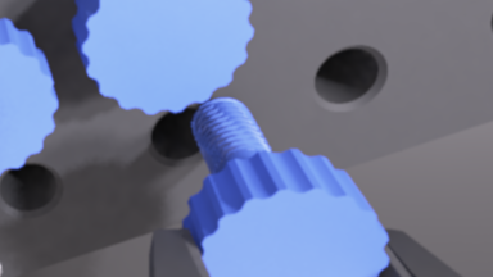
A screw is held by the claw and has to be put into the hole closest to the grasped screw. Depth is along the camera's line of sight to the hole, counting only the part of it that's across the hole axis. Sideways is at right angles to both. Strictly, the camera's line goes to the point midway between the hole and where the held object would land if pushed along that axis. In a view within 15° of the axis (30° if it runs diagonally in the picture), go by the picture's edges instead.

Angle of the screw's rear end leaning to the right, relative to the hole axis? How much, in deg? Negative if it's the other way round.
-4.3
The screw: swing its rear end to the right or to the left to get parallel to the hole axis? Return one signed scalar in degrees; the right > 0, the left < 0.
4.3
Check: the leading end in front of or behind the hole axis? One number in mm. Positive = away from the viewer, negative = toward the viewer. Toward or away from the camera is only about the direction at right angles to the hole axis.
-0.1
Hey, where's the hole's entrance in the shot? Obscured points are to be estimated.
[182, 137]
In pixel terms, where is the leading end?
[220, 121]
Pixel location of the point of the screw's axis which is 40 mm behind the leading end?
[279, 241]
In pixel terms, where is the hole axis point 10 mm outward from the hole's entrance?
[197, 162]
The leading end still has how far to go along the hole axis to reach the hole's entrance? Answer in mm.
1.7 mm
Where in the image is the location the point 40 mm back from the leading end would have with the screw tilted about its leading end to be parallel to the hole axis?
[302, 241]
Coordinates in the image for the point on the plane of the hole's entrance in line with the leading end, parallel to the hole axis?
[217, 117]
